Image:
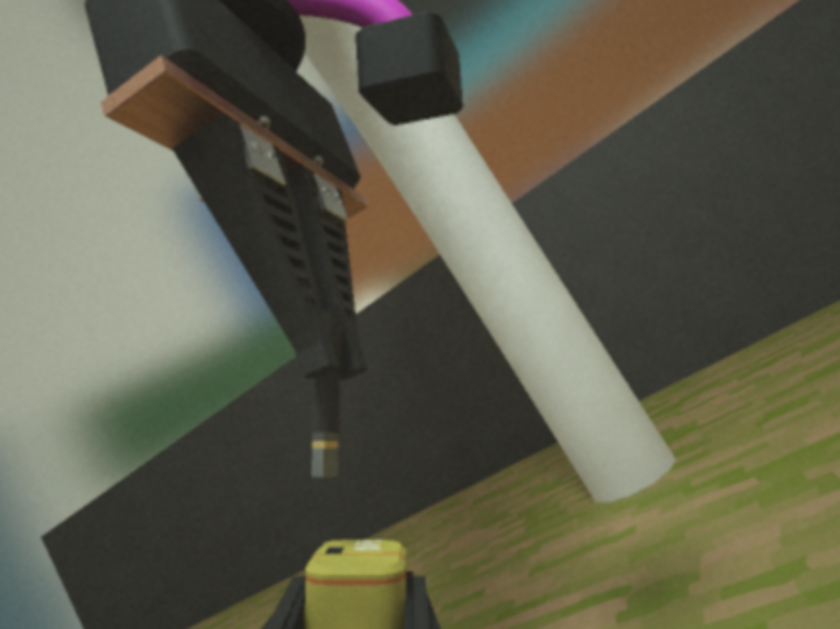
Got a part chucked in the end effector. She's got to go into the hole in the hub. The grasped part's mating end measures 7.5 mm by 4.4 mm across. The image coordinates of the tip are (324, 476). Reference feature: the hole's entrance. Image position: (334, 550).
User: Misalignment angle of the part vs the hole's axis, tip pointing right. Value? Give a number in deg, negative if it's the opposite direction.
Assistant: -1
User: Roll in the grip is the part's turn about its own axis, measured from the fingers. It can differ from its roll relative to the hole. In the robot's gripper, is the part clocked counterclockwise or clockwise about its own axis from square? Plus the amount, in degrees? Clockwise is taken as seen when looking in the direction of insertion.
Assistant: Unclear from this view: somewhere between 37° clockwise and 1° counterclockwise. A closer look or another angle would help.
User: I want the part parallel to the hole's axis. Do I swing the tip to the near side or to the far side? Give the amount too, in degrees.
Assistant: Far side, 4°
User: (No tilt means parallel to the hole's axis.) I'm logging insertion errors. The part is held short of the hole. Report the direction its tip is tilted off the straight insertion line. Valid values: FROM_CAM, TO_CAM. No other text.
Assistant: TO_CAM
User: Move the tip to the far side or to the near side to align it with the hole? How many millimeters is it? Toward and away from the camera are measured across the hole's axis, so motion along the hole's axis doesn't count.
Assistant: Hard to tell from this view: probably between 3 mm to the near side and 7 mm to the far side. I'd look again from closer, or from another side.
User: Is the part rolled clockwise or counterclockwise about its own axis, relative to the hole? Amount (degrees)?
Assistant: Unclear from this view: probably between 58° clockwise and 20° clockwise. A closer look or another angle would help.
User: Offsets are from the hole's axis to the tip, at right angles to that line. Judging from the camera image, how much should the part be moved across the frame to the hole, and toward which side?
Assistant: 4 mm toward the right
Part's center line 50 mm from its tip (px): (329, 322)
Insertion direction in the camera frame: [0.00, 0.99, -0.15]
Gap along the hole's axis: 22 mm
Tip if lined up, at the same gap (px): (335, 476)
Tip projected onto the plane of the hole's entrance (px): (323, 550)
